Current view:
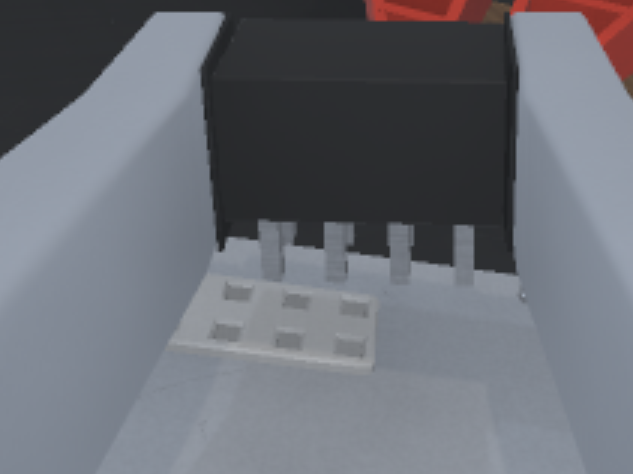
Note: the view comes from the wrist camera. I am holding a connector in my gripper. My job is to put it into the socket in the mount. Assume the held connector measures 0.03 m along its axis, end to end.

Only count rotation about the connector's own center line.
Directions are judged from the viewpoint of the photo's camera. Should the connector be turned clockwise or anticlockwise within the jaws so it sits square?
anticlockwise

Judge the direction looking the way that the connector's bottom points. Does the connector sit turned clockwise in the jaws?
yes
